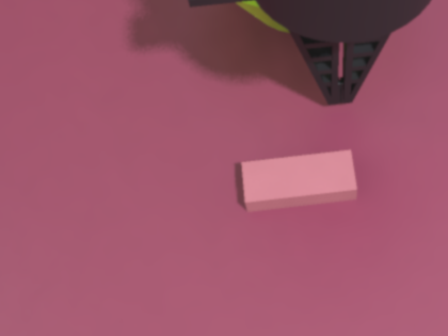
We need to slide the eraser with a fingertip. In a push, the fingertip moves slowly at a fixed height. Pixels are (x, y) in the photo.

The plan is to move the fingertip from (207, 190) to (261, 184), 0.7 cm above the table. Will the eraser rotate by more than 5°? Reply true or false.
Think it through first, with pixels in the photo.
In the photo, it goes mostly right.
The center of mass is at (299, 180).
The push's line passes through the center of mass.
Pushing right, through the center of mass, slides it with almost no turn.
Answer: false
